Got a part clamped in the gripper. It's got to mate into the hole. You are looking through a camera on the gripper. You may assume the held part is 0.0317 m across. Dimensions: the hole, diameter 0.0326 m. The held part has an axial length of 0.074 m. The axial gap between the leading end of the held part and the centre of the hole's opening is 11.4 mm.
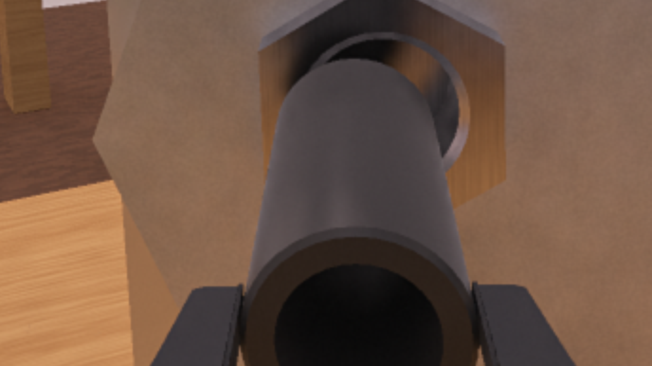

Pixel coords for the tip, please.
(354, 135)
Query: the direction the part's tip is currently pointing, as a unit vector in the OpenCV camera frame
[0.08, -0.18, 0.98]
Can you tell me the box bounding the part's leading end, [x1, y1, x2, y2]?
[276, 59, 434, 208]
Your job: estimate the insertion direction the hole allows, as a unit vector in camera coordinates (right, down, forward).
[0.07, -0.18, 0.98]
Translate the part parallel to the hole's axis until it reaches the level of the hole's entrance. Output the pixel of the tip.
(354, 115)
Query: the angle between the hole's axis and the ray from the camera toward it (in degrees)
20 degrees
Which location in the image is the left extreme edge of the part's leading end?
(276, 139)
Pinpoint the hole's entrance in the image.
(382, 116)
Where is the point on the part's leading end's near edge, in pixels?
(348, 59)
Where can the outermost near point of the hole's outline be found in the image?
(376, 41)
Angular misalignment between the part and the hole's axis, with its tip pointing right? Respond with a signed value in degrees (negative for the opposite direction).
+1
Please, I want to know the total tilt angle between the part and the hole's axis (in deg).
1 degree
